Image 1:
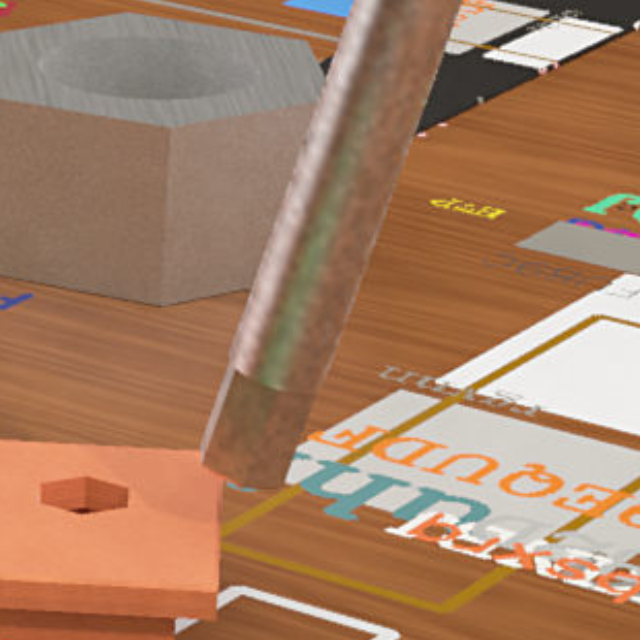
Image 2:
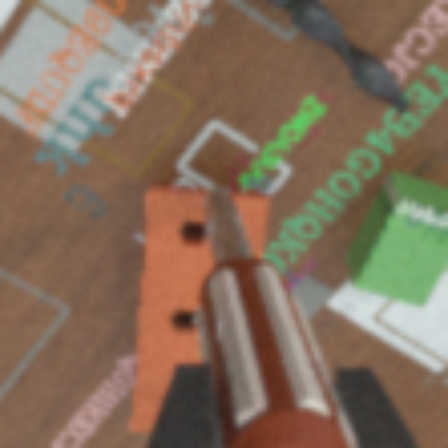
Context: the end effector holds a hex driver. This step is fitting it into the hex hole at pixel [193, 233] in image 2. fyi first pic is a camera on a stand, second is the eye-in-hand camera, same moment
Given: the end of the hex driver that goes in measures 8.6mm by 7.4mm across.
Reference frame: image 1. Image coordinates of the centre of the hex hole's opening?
(83, 495)
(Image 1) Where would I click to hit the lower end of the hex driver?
(239, 471)
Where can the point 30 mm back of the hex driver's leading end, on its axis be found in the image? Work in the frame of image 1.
(350, 162)
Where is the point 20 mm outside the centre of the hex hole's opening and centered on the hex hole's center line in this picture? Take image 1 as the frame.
(93, 284)
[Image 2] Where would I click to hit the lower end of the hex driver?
(217, 201)
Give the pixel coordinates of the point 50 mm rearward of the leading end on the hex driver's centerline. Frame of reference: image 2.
(234, 264)
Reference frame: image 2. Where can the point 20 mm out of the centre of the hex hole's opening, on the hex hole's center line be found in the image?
(193, 276)
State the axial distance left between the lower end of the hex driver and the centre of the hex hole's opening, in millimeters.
5.2 mm
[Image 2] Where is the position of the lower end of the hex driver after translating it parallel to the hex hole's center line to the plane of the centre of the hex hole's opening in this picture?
(217, 190)
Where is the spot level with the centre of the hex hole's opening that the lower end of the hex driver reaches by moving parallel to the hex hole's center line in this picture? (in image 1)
(236, 525)
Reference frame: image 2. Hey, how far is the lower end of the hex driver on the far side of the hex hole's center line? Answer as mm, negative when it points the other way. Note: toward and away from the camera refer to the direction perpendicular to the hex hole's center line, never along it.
-13.0
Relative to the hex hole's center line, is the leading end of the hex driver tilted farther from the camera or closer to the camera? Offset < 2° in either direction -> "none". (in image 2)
farther
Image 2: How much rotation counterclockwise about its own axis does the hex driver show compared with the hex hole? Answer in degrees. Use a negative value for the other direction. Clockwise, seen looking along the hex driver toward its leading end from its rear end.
+3
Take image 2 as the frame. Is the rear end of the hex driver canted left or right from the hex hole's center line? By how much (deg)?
right, 3°
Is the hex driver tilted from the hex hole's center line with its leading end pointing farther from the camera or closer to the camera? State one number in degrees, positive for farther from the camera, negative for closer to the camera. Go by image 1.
+1
